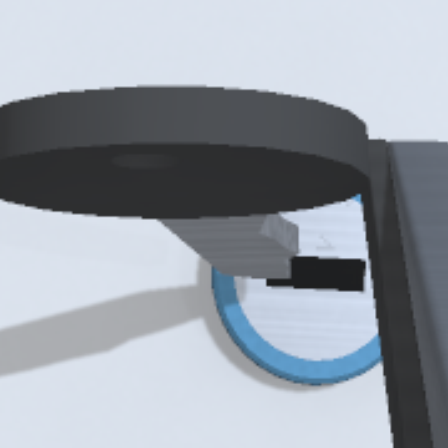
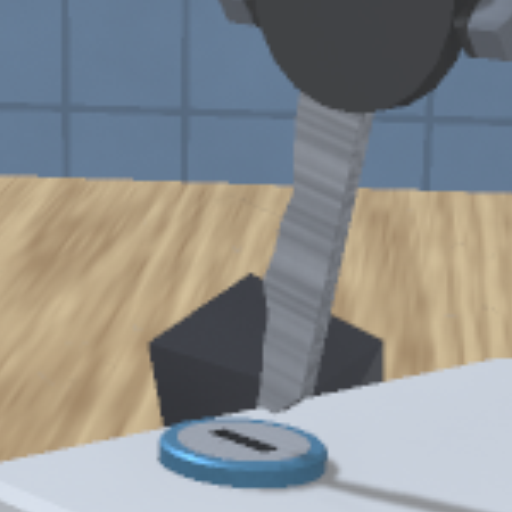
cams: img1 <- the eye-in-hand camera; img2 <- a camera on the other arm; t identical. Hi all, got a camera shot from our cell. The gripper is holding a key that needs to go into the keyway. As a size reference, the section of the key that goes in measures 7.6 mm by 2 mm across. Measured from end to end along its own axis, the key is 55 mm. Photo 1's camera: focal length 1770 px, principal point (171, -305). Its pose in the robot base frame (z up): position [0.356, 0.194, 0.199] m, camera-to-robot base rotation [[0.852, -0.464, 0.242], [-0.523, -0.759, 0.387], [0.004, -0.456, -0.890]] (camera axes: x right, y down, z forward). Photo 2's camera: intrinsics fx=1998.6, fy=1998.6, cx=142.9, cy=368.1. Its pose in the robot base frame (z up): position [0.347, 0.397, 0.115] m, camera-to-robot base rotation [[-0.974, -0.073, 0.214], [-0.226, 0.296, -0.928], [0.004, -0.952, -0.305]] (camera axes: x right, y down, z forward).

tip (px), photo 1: (275, 265)
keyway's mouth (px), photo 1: (315, 273)
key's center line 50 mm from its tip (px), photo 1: (148, 135)
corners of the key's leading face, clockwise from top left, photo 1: (261, 253), (289, 252), (289, 278), (261, 279)
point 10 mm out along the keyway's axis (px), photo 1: (325, 261)
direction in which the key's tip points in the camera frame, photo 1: [0.19, 0.43, 0.88]
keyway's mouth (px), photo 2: (243, 440)
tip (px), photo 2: (272, 407)
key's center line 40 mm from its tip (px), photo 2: (353, 21)
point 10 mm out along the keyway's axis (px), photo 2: (250, 345)
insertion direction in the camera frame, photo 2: [-0.06, 0.96, 0.26]
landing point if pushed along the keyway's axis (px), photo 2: (269, 449)
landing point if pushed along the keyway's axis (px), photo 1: (272, 270)
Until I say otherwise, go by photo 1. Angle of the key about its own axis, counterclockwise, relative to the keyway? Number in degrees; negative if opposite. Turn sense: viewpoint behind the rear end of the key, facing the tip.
3
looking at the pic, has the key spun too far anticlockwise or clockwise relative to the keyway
anticlockwise
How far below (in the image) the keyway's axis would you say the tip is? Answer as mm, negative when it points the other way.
-0.2
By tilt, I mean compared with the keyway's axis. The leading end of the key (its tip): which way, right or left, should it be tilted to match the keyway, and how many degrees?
Left, 11°
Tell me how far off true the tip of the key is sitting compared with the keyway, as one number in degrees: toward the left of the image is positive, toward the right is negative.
-11°
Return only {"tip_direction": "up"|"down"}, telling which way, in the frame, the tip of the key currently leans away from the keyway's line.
{"tip_direction": "down"}
